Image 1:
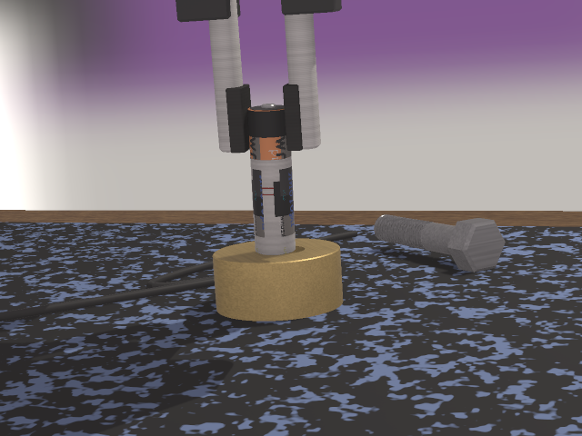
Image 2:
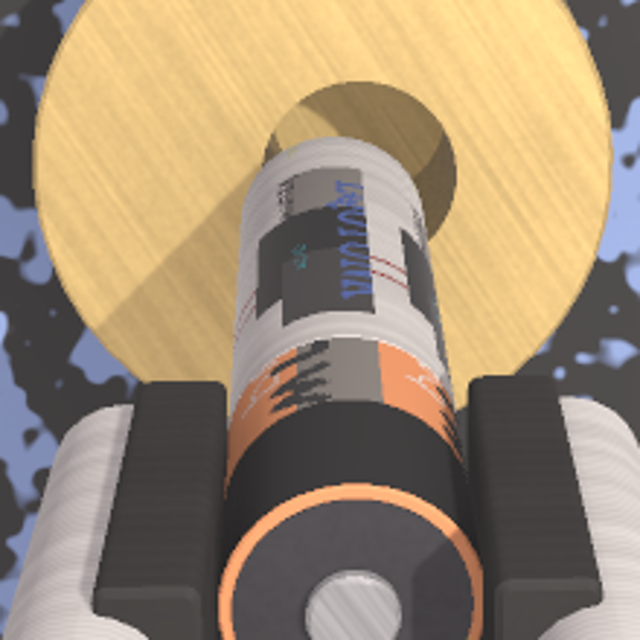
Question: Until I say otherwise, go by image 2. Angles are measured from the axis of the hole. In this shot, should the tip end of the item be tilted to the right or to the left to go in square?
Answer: It should be tilted to the right.

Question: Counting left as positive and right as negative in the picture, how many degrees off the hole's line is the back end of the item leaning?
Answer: -2°

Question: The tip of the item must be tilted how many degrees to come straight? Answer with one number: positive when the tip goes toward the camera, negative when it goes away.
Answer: -5°

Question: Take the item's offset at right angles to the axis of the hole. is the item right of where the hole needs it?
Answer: no

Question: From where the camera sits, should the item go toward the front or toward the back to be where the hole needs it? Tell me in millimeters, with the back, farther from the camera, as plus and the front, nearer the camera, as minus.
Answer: -4.4 mm

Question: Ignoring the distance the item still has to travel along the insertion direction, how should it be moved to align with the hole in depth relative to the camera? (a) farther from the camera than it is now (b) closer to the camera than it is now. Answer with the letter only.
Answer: b

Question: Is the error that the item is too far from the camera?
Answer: Yes
